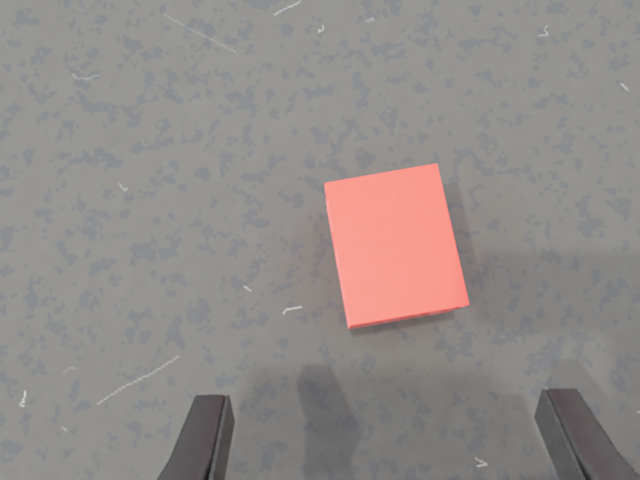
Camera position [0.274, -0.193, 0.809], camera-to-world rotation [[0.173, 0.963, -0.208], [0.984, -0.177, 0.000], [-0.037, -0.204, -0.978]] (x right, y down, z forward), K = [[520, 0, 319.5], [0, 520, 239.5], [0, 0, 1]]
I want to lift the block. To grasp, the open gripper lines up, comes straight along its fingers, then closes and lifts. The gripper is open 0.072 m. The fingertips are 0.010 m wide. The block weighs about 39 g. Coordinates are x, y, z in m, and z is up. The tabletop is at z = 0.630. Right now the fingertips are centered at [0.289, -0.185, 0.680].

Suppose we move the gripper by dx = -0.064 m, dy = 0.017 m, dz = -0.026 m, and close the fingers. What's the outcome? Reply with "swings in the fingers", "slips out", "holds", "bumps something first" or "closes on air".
holds

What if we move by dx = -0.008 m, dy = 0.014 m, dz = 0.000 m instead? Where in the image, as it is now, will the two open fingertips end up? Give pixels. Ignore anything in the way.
[283, 366] and [586, 360]

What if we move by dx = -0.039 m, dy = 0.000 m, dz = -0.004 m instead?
[214, 253] and [492, 245]

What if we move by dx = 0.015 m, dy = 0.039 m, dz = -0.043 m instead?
[389, 419] and [623, 416]

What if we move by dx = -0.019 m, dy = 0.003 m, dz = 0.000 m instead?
[235, 326] and [531, 320]

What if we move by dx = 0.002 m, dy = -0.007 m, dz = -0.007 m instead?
[209, 417] and [499, 412]

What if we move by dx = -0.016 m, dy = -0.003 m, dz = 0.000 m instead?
[211, 342] and [507, 336]
